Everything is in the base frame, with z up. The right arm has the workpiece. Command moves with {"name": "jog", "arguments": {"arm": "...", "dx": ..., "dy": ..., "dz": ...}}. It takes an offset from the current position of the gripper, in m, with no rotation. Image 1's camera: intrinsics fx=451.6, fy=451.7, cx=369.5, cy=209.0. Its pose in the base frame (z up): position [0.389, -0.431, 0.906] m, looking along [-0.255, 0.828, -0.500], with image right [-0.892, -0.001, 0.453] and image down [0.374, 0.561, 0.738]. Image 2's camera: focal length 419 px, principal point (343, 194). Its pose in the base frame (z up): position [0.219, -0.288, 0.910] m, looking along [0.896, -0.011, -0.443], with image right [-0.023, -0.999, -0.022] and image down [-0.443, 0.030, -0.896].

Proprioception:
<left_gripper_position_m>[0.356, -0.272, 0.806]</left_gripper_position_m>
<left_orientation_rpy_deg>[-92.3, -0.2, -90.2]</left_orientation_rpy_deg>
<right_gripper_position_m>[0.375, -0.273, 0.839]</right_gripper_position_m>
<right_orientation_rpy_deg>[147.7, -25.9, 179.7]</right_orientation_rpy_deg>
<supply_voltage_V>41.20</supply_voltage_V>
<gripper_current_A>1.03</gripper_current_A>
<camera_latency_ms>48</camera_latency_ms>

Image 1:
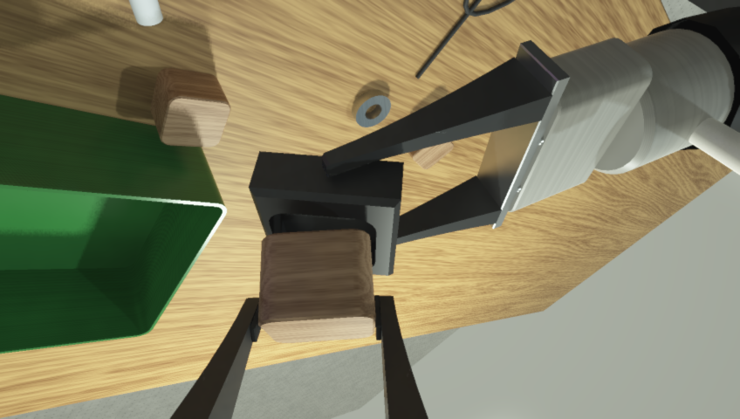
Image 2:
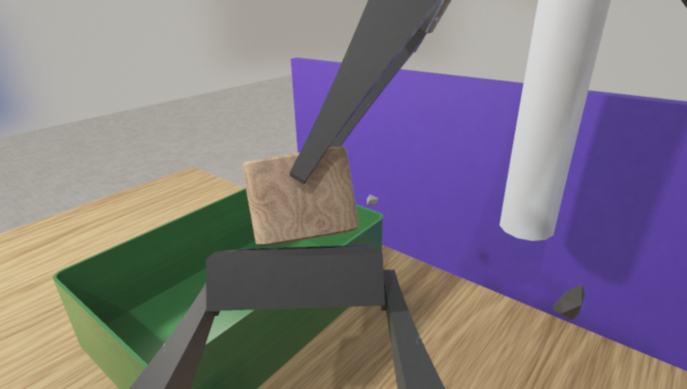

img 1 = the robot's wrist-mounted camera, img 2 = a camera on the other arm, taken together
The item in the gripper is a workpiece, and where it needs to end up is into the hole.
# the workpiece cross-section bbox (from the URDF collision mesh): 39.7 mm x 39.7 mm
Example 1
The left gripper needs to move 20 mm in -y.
{"name": "jog", "arguments": {"arm": "left", "dx": 0.000, "dy": -0.020, "dz": 0.000}}
